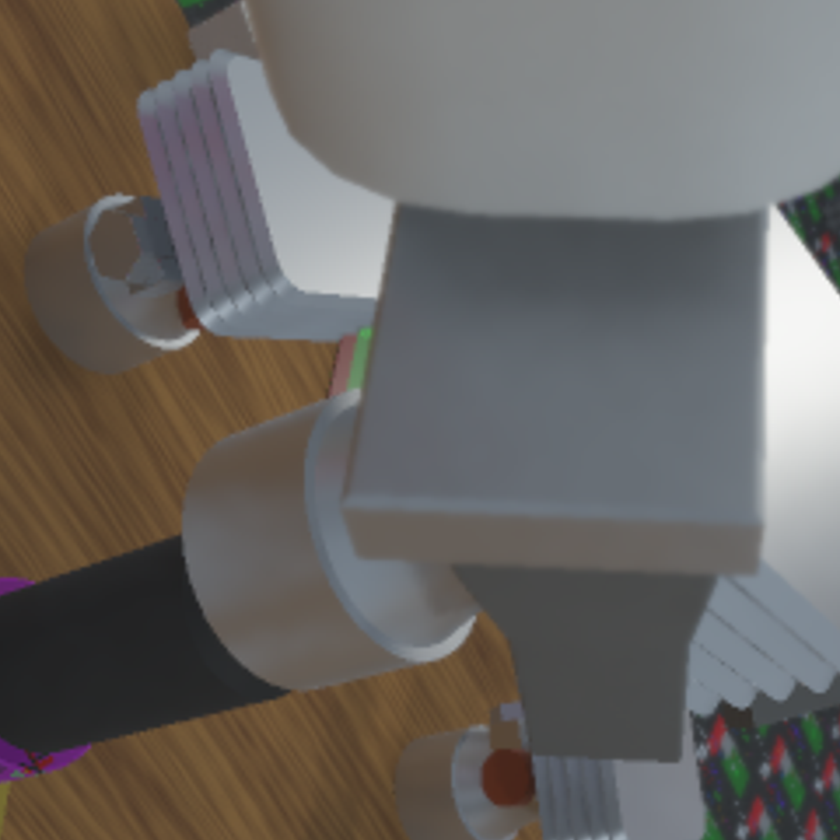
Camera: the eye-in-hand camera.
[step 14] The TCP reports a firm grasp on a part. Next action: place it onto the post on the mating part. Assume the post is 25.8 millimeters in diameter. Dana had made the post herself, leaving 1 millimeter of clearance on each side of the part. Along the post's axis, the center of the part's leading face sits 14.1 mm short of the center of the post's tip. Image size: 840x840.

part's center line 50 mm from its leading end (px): [619, 457]
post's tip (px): [261, 606]
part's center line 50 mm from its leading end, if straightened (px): [619, 457]
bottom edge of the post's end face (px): [287, 683]
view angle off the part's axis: 50 degrees
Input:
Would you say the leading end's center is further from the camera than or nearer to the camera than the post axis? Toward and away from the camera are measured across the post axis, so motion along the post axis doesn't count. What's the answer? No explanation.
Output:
nearer
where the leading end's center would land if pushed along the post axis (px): [202, 586]
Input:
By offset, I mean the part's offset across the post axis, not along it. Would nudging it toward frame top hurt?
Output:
Yes
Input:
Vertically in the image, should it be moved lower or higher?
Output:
Lower
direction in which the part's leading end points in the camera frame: [-0.85, 0.18, 0.49]
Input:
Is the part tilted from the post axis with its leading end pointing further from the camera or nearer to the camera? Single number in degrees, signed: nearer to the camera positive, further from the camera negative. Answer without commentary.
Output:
0
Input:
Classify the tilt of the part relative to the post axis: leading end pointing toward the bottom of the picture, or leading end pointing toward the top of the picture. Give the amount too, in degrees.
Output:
0 degrees
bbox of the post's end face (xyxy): [200, 527, 317, 685]
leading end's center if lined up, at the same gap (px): [339, 584]
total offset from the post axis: 10.8 mm
